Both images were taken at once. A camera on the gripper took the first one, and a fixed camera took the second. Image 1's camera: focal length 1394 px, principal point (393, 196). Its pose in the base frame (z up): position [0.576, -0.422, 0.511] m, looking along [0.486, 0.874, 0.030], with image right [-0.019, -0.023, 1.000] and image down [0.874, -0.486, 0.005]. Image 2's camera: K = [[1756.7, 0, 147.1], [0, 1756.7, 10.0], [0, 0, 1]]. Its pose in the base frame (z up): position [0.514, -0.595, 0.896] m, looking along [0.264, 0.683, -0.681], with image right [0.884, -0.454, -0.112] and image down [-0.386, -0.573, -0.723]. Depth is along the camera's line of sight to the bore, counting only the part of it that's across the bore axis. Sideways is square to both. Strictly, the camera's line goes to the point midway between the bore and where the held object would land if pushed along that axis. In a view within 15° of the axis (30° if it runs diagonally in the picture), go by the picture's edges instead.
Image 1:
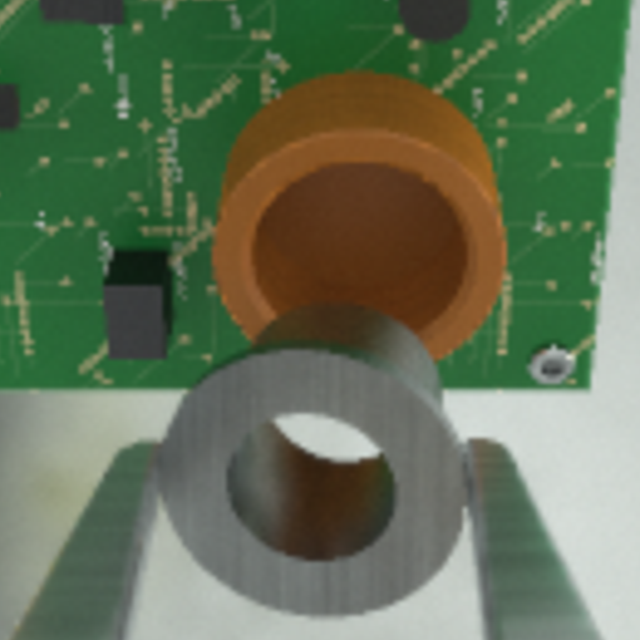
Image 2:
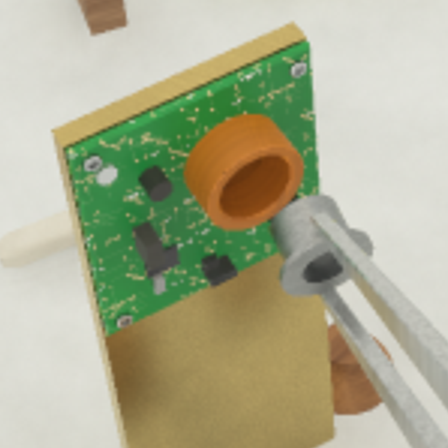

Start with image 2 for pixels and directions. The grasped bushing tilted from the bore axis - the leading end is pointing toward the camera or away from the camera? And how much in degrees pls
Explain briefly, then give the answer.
If it were straight, the grasped bushing would be seen about 55° from end-on
It's seen about 61° from end-on
Its rear end leans 61 - 55 = 6° away from the camera, so its leading end points toward the camera
=> toward, 6°
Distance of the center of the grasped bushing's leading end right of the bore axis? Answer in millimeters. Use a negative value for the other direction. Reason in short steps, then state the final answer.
Leading end at (302, 217), bore at (257, 189)
Gap along the axis ≈ 14.6 mm
Pushed straight in, it lands at (276, 184)
Its miss has a component of 18.5 px right
Scale that way ≈ 3.47 px/mm
Offset = 18.5 / 3.47 = 5.3 mm
=> 5.3
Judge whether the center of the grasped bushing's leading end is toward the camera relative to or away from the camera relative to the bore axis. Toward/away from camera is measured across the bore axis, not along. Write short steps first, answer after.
Image 2: leading end at (302, 217), bore at (257, 189)
Image 1: leading end at (340, 394), bore at (359, 263)
Let g be the gap along the axis, d the offset away from image 2's camera, and s the offset to the right in image 2
s ≈ 5.3 mm
In image 2 it looks 14.2 mm out along the axis: 0.81 g + 0.59 d = 14.2
In image 1 it looks -2.0 mm across the axis (right is positive): -0.94 d + 0.34 s = -2.0
Solving: g = 14.6 mm, d = 4.0 mm
=> away
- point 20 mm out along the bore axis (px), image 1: (360, 374)
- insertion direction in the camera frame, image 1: [-0.02, -0.49, 0.87]
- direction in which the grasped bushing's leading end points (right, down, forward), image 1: [0.12, -0.37, 0.92]
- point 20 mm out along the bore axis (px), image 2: (292, 235)
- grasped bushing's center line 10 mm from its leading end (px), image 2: (317, 245)
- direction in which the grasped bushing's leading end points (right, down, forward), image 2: [-0.35, -0.71, 0.61]
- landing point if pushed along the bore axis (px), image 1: (341, 313)
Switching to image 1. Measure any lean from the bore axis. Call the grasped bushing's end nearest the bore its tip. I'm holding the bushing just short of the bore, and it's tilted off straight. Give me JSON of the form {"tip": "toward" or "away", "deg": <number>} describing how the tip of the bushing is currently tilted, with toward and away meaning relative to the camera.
{"tip": "away", "deg": 7}
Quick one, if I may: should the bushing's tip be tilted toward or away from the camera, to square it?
Toward
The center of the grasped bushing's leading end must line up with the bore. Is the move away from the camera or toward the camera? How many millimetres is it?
toward, 6.4 mm
